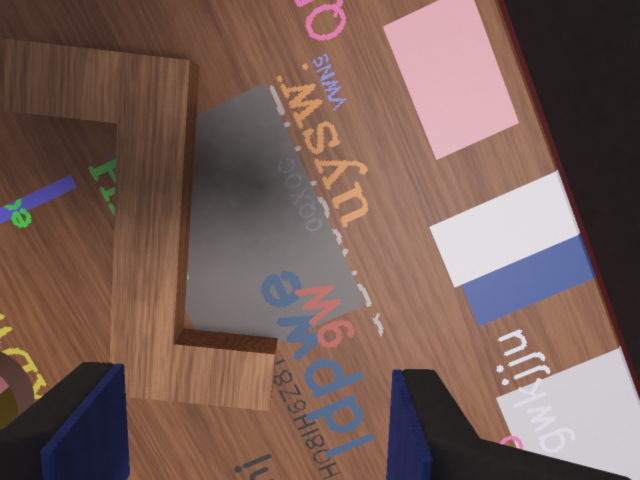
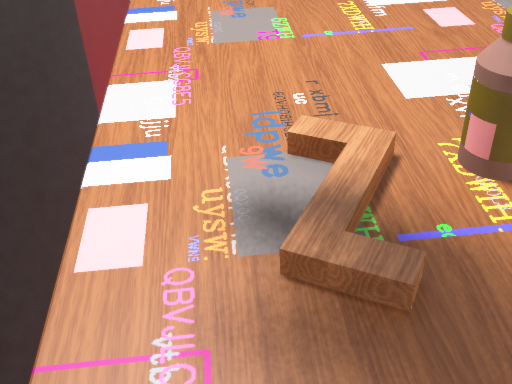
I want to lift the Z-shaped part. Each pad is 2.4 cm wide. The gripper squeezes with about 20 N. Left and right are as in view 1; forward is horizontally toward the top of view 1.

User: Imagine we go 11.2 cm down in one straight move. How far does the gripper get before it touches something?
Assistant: All the way
